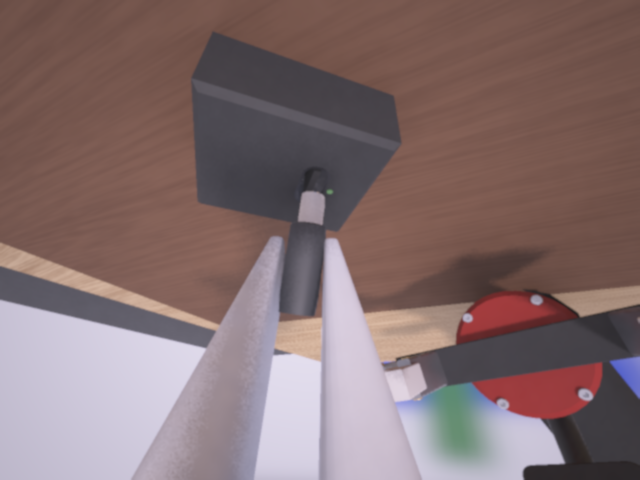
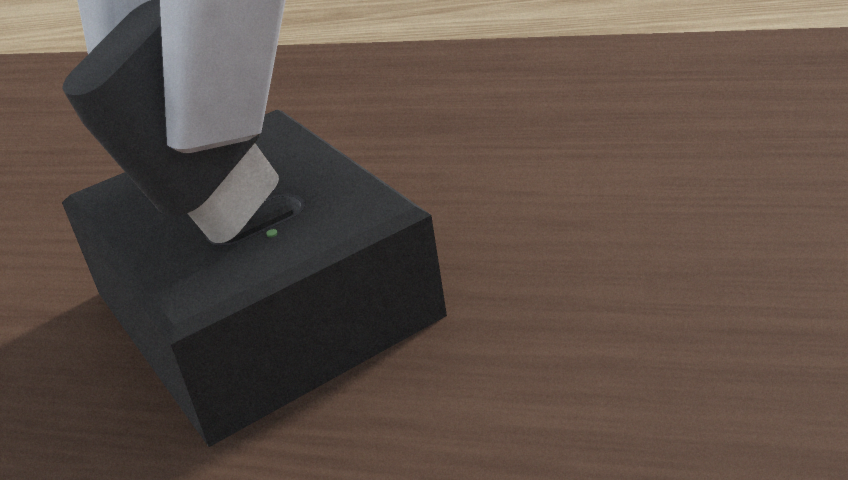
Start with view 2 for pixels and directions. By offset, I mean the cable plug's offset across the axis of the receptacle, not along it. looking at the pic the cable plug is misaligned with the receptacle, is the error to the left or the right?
to the left
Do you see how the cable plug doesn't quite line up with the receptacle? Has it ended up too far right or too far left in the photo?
It's ended up too far left.
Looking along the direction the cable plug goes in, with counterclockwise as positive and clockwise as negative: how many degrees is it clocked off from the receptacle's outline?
18°
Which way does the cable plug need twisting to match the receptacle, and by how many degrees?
Clockwise, 18°
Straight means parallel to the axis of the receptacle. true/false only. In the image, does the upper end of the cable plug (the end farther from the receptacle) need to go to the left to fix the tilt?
false
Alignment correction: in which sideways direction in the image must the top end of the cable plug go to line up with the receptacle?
Right
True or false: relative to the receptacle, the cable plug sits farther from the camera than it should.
False
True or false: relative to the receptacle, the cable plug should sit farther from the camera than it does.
True
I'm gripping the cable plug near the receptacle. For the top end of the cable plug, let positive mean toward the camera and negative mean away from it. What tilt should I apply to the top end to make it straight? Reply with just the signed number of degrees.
-6
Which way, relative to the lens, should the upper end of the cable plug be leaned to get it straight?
Away from the lens
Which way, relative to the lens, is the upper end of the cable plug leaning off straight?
Toward the lens
